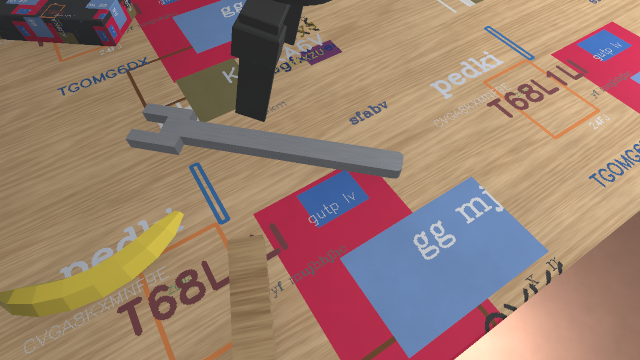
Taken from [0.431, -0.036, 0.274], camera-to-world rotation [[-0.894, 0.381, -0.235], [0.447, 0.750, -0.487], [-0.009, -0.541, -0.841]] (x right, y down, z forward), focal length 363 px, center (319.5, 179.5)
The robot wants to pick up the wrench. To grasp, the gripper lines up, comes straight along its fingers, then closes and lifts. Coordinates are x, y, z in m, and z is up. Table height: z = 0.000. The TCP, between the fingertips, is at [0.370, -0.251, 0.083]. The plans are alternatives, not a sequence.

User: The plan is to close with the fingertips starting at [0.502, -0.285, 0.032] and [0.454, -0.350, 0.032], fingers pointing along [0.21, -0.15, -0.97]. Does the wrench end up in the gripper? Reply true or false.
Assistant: false

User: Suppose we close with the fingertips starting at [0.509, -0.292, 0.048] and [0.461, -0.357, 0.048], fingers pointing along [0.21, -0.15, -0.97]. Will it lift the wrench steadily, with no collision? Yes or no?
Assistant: No

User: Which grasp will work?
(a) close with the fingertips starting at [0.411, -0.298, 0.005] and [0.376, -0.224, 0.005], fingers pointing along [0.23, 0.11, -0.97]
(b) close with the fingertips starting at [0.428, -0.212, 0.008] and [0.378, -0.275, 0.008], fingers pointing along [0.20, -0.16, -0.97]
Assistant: (b)

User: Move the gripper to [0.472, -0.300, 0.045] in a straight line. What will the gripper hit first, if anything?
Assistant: Nothing

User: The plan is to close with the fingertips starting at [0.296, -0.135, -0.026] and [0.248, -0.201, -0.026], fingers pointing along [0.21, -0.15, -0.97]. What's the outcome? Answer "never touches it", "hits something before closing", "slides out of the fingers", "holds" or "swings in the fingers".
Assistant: hits something before closing
